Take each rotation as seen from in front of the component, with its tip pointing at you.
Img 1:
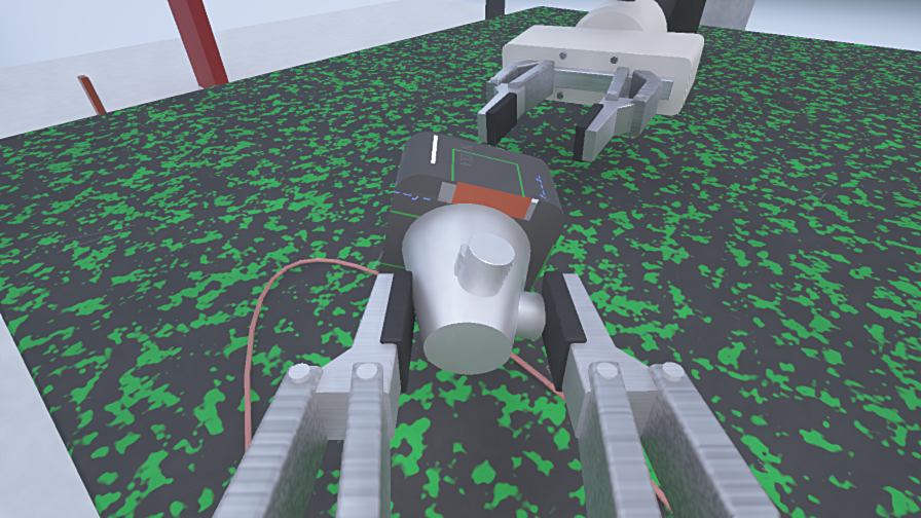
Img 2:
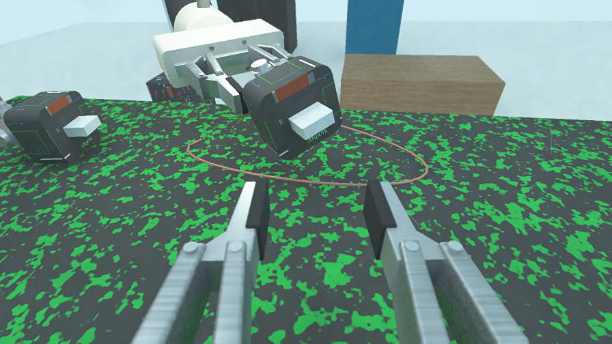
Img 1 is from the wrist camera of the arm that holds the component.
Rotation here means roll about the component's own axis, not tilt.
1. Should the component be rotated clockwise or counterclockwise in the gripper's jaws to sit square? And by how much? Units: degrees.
14° clockwise
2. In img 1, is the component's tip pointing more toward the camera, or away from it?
Away
